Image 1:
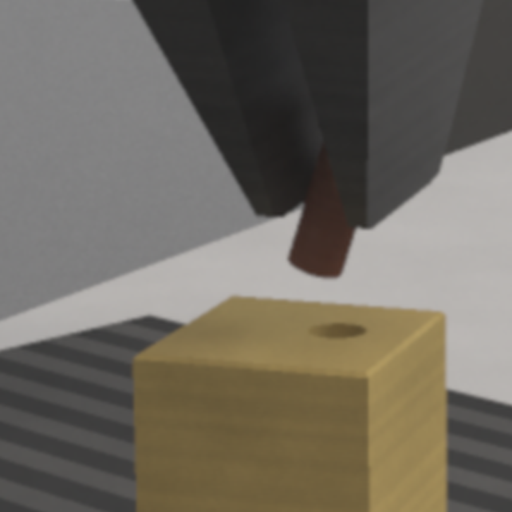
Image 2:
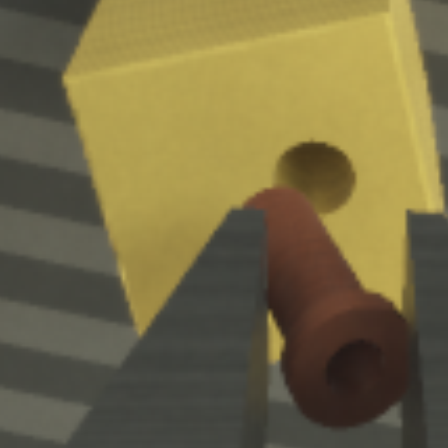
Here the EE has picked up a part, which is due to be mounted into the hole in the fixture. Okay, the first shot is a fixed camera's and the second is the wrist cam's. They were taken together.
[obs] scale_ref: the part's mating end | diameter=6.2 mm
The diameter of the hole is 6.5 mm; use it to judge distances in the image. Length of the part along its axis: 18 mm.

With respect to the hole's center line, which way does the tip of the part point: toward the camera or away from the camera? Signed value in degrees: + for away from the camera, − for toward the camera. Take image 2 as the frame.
2
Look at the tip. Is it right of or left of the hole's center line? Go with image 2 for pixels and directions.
left
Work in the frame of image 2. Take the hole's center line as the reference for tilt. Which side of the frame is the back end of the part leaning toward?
Right
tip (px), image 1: (315, 265)
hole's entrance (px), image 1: (337, 330)
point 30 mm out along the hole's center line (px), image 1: (335, 56)
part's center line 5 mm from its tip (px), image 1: (327, 224)
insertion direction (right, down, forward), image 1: [-0.01, 0.97, 0.23]
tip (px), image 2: (273, 225)
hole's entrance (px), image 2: (313, 179)
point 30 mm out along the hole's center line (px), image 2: (302, 437)
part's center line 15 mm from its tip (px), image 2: (340, 341)
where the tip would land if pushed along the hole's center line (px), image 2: (278, 178)
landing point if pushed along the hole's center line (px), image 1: (315, 327)
